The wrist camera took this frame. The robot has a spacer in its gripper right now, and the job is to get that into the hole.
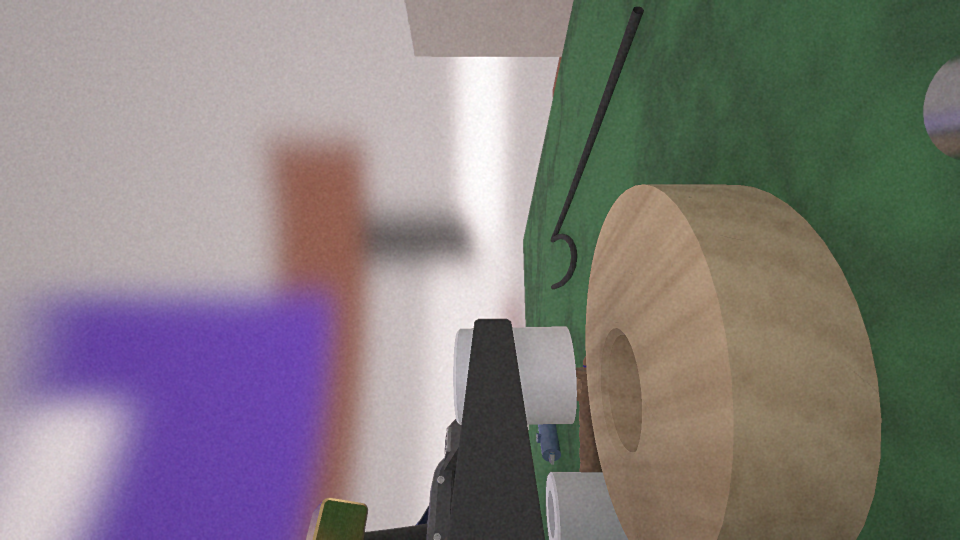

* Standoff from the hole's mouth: 0.0112 m
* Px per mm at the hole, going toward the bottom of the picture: 4.0
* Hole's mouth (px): (618, 391)

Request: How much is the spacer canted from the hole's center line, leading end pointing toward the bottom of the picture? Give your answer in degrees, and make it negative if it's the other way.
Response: -1

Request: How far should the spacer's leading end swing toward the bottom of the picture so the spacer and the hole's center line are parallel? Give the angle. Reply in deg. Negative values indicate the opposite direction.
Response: +1
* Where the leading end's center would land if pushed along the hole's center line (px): (607, 374)

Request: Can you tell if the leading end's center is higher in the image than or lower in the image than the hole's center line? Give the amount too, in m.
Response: Higher, 0.0044 m

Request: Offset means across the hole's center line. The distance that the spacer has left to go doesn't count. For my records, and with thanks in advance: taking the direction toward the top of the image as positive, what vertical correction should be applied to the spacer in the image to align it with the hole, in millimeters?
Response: -4.4 mm

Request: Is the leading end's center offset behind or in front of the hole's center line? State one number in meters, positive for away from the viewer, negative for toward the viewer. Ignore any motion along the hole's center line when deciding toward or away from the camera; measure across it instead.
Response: +0.0087
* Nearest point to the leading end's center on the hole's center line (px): (575, 390)
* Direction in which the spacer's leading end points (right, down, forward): [1.00, -0.03, -0.05]
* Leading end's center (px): (567, 373)
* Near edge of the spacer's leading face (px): (575, 373)

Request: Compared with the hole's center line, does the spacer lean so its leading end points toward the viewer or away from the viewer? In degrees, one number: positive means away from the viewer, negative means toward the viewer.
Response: -2

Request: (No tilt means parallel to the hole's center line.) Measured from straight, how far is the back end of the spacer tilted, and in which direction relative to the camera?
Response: 2°, away from the camera
